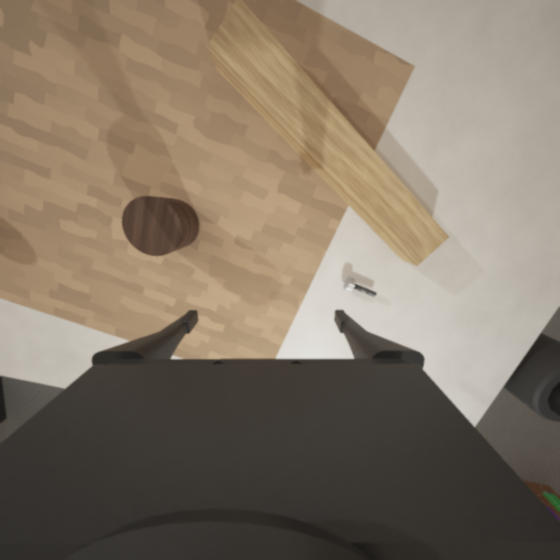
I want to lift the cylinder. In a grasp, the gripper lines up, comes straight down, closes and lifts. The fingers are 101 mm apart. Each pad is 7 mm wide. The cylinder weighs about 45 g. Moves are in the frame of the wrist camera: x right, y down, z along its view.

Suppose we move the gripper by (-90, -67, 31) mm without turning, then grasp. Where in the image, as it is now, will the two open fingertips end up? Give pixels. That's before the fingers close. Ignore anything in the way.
(108, 234) and (223, 234)

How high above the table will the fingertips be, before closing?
26 mm

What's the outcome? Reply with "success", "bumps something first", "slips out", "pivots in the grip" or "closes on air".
success

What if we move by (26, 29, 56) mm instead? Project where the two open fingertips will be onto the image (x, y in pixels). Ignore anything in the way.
(244, 335) and (346, 335)

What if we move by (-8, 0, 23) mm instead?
(198, 311) and (318, 311)

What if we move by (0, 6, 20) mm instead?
(207, 318) and (328, 318)

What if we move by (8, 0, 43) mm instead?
(223, 308) and (332, 308)

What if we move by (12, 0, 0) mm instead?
(214, 315) and (350, 315)

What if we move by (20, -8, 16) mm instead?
(229, 303) and (353, 302)

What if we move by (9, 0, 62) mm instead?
(229, 306) and (328, 305)

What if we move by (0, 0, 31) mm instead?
(211, 310) and (325, 309)
